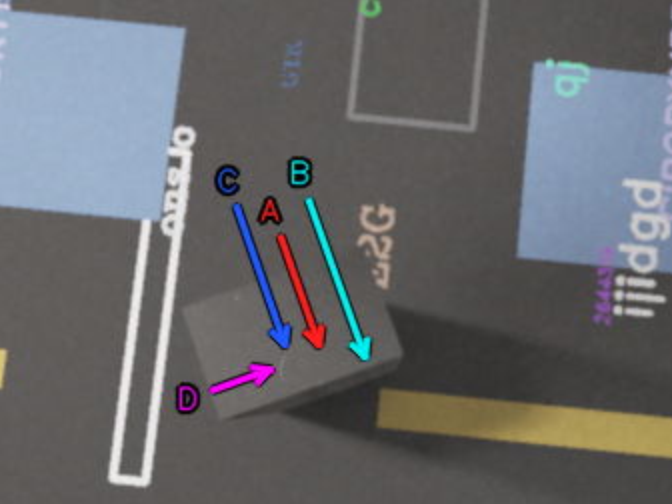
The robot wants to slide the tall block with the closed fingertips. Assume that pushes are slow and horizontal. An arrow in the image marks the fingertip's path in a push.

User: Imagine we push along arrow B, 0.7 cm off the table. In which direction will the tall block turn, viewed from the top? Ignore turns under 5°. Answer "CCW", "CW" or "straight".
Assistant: CW

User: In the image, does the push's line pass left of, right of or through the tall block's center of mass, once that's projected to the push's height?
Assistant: Right of it

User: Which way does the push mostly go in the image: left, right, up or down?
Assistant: down

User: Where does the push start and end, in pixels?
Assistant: From (308, 200) to (365, 357)
